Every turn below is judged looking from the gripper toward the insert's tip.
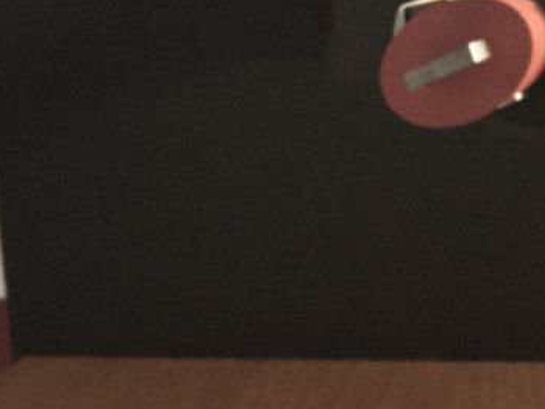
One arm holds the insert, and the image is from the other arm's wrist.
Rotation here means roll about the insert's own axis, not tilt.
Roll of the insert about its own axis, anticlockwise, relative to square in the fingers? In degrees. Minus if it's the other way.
-21

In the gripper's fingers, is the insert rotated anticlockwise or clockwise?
Clockwise
